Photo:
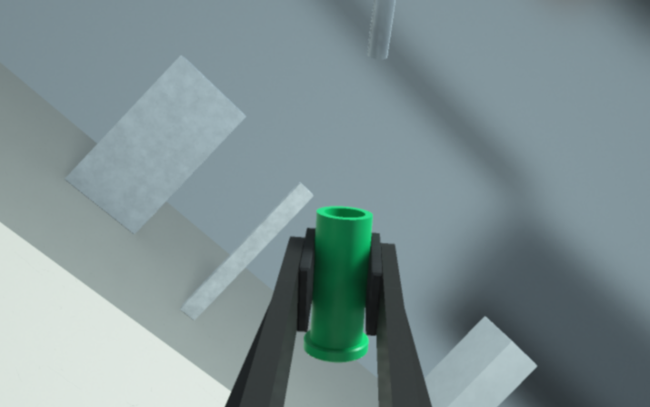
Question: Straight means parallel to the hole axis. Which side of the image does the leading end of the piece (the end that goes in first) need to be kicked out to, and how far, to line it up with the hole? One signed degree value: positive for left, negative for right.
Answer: -3°
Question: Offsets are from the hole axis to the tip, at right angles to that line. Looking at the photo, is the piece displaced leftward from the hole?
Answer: No
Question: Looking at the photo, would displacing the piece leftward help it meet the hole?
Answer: Yes
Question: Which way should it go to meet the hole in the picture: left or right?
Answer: Left
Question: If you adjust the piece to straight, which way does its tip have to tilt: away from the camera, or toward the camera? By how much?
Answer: Toward the camera, 21 degrees
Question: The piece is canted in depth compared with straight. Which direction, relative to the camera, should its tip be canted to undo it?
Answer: Toward the camera
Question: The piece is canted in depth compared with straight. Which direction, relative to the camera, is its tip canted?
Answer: Away from the camera
